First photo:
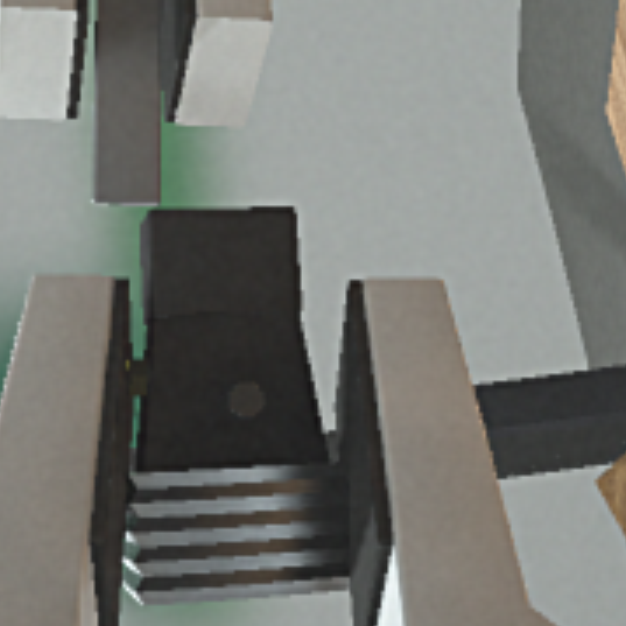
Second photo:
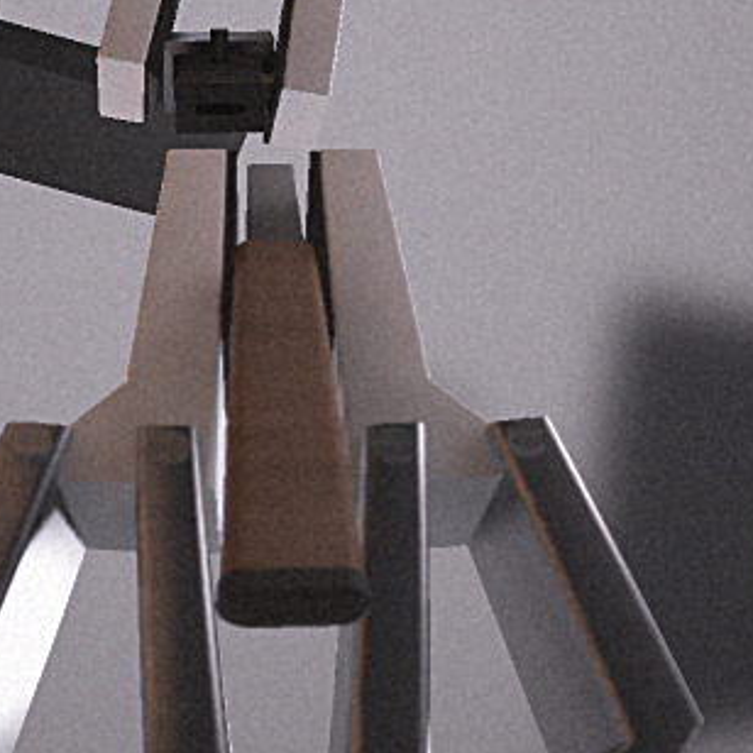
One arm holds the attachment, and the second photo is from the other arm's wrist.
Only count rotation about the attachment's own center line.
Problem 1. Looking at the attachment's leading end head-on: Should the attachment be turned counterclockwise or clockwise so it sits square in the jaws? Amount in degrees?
Clockwise, 10°
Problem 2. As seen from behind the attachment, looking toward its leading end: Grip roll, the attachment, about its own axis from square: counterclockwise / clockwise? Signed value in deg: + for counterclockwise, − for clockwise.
-10
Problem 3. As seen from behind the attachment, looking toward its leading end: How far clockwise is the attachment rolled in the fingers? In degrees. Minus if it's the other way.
10
